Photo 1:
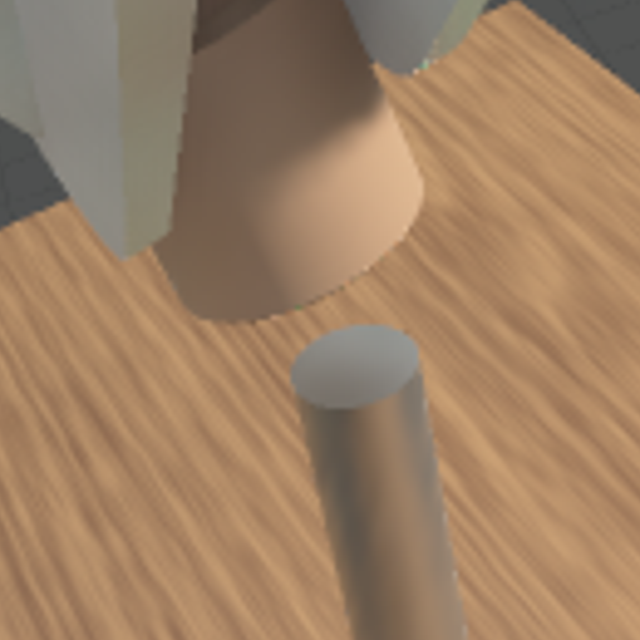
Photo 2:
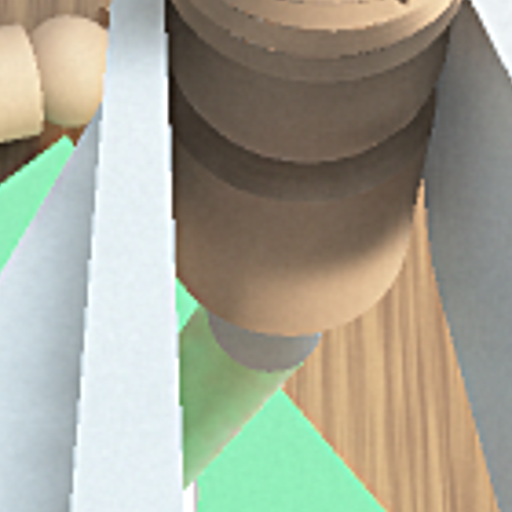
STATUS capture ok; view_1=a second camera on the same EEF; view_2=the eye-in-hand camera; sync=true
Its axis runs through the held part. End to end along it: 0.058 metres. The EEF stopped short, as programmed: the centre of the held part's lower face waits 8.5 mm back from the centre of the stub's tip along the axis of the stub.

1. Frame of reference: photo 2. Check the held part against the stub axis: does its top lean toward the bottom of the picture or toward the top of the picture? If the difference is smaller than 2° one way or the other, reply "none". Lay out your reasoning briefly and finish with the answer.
Bottom at [282, 222]
20 mm back along its center line: [299, 69]
If it were straight, that would be at [354, 122]
The difference has a component of 53.7 px toward the top of the picture
At about 14.71 px/mm, that's 53.7 / 14.71 = 3.7 mm
Its top leans asin(3.7 / 20) = 11° that way, so its bottom points toward the bottom of the picture
=> up
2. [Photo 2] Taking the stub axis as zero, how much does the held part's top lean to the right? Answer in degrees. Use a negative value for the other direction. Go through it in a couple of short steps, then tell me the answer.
Bottom at [282, 222]
20 mm back along its center line: [299, 69]
If it were straight, that would be at [354, 122]
The difference has a component of 49.7 px to the left
At about 15.33 px/mm, that's 49.7 / 15.33 = 3.2 mm
Its top leans asin(3.2 / 20) = 9° that way, so its bottom points to the right
=> -9
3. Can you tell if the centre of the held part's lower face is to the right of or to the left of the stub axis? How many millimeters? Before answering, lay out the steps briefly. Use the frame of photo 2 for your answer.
Bottom at [282, 222], stub at [265, 312]
Gap along the axis ≈ 8.5 mm
Pushed straight on, it lands at [257, 257]
Its miss has a component of 6.9 px to the left
Scale that way ≈ 13.09 px/mm
Offset = 6.9 / 13.09 = 0.5 mm
=> left, 0.5 mm
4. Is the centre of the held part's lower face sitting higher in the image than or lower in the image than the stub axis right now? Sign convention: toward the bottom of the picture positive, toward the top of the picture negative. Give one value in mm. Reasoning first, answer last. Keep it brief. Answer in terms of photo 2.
Bottom at [282, 222], stub at [265, 312]
Gap along the axis ≈ 8.5 mm
Pushed straight on, it lands at [257, 257]
Its miss has a component of 54.0 px toward the top of the picture
Scale that way ≈ 13.09 px/mm
Offset = 54.0 / 13.09 = 4.1 mm
=> -4.1
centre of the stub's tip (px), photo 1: [354, 365]
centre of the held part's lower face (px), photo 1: [299, 241]
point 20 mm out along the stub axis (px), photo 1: [303, 116]
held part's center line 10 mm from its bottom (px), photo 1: [238, 116]
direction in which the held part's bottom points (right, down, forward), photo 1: [0.47, 0.68, 0.56]
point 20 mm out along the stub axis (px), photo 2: [332, 228]
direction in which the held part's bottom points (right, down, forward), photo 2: [0.00, 0.63, 0.78]
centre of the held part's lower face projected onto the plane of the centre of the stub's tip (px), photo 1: [321, 339]
